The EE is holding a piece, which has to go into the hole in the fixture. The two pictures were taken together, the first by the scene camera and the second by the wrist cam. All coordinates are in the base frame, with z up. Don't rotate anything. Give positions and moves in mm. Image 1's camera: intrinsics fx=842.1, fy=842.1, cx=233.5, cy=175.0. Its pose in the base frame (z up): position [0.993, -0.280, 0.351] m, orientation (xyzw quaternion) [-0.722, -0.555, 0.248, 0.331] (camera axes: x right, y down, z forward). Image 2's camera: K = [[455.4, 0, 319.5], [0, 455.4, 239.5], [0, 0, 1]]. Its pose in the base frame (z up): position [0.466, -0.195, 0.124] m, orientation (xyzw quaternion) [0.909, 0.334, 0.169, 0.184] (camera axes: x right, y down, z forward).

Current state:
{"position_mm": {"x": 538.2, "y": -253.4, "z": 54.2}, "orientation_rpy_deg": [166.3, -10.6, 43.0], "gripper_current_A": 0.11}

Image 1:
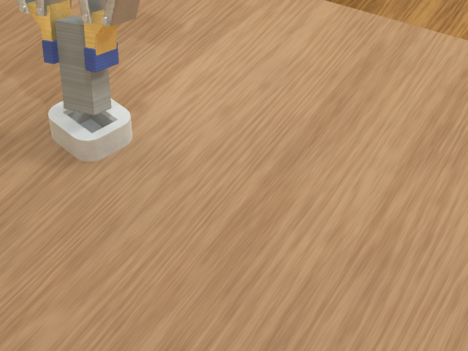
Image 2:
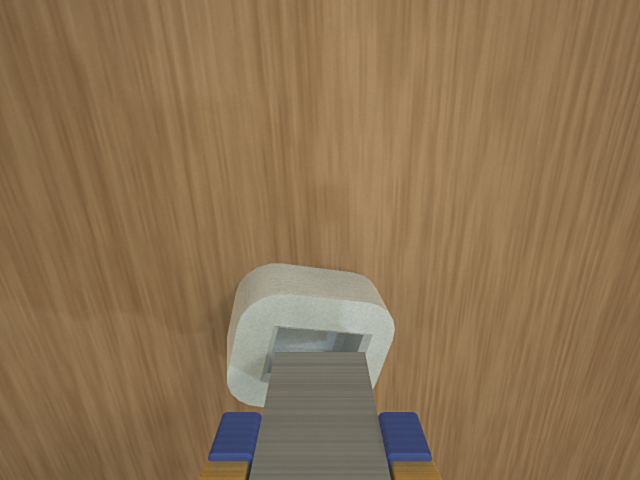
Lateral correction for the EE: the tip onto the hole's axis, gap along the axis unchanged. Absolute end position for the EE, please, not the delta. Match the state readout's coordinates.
{"x": 537.4, "y": -252.5, "z": 54.2}

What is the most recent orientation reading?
[166.3, -10.6, 43.0]
